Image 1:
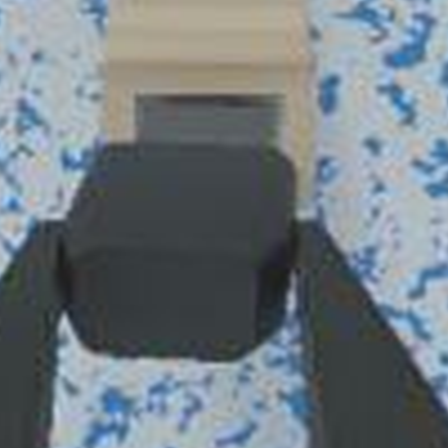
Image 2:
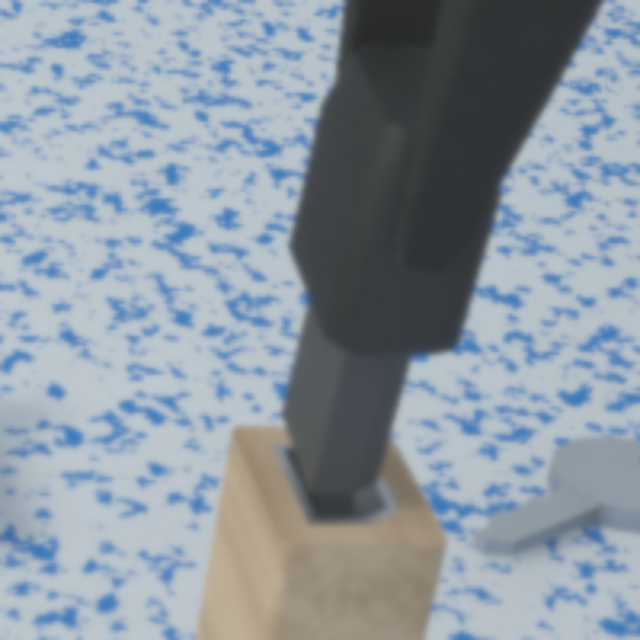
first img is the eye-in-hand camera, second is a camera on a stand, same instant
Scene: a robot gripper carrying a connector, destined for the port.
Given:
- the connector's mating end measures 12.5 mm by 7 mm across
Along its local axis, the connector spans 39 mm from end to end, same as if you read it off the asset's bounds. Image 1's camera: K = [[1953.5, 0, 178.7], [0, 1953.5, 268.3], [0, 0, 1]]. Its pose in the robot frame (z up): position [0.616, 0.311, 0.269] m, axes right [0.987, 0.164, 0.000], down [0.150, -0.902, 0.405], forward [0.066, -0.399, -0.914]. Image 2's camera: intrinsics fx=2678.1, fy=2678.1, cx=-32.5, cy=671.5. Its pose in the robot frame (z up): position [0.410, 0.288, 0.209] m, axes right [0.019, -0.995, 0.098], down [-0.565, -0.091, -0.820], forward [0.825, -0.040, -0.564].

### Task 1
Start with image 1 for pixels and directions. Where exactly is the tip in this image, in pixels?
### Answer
(213, 138)
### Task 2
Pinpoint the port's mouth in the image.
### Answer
(209, 139)
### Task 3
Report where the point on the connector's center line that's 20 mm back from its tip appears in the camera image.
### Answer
(190, 215)
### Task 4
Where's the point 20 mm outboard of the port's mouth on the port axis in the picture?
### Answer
(212, 214)
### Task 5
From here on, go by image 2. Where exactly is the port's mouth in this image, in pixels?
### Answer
(337, 483)
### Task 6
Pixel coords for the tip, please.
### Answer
(330, 455)
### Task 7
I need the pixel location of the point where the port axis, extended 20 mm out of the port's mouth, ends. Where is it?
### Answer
(375, 294)
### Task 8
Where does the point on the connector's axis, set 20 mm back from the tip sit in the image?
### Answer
(376, 276)
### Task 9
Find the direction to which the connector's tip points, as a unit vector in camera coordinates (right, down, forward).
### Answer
[-0.12, 0.75, 0.65]
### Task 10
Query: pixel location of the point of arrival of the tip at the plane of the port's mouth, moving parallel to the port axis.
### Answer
(325, 481)
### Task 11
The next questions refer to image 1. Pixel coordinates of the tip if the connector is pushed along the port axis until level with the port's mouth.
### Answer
(212, 129)
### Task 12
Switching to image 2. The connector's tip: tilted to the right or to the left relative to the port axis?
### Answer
Left
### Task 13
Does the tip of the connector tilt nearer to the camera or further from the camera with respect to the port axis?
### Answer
Further
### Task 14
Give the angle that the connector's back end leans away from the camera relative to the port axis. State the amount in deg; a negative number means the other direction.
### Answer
-6
